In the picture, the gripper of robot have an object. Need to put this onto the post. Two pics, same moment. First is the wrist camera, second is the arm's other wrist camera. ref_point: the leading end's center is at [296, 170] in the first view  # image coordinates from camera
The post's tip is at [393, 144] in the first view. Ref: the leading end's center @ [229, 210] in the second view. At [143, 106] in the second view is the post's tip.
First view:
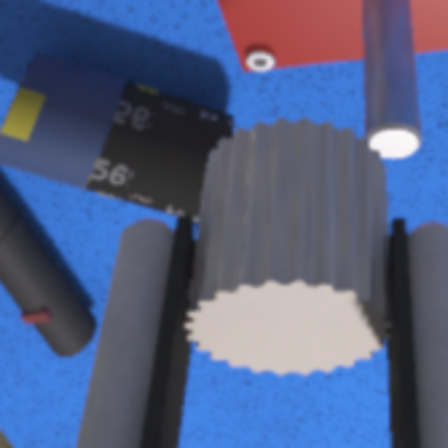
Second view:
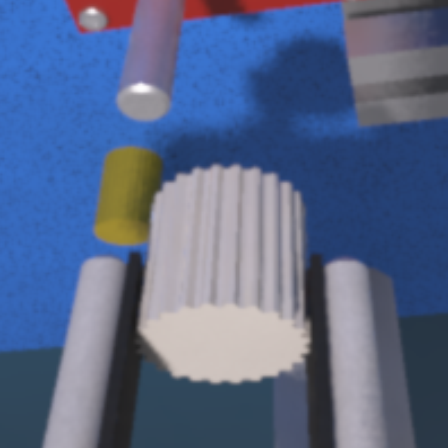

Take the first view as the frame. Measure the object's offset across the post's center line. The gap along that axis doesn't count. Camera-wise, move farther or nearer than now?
Farther
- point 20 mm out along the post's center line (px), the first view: [400, 280]
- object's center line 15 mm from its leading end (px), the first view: [291, 288]
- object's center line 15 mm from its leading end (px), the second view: [224, 309]
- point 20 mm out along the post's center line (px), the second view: [122, 224]
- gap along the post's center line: 11.1 mm
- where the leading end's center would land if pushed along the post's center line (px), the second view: [232, 149]
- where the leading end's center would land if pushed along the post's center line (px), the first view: [300, 99]
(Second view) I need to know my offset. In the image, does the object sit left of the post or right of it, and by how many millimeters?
Right of it, 14.7 mm
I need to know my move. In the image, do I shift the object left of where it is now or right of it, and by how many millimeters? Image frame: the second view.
Left of it, 14.7 mm
